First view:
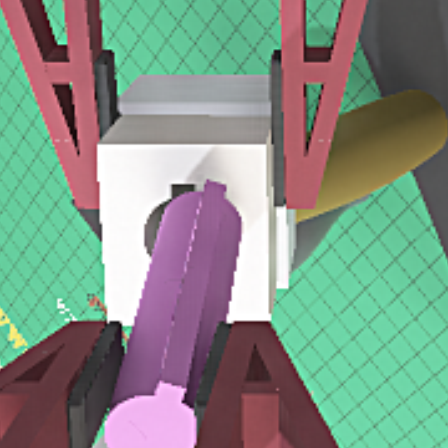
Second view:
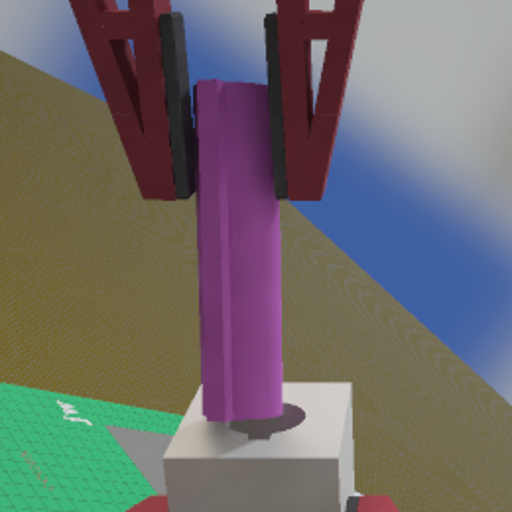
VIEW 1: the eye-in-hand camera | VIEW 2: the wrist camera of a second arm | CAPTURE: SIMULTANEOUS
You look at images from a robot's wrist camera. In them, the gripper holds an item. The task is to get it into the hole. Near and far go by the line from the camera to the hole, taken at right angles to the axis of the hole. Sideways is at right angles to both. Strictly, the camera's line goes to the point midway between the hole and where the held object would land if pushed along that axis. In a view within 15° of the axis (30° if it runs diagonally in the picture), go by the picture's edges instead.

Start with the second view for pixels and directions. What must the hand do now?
Tilt the item's rear end 3° left and 14° closer to the camera, pivoting on its tip. Roll it 19° counterclockwise, as seen from its rear end. Shift the item 3.2 mm right and 1.7 mm farther from the camera. Then guide it straight in.
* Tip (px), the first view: x=202, y=226
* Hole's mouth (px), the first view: x=185, y=237
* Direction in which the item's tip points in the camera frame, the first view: [0.00, -0.52, 0.85]
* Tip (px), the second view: x=242, y=413
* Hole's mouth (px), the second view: x=264, y=417
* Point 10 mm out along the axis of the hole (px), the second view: x=260, y=355
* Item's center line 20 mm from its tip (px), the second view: x=239, y=278
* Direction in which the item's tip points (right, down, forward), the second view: [-0.01, 0.98, 0.18]
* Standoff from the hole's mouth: 1.6 mm
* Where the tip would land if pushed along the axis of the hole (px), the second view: x=243, y=423
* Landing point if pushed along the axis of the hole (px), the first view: x=203, y=222

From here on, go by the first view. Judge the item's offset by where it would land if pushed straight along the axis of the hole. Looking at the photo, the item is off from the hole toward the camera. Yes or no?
Yes
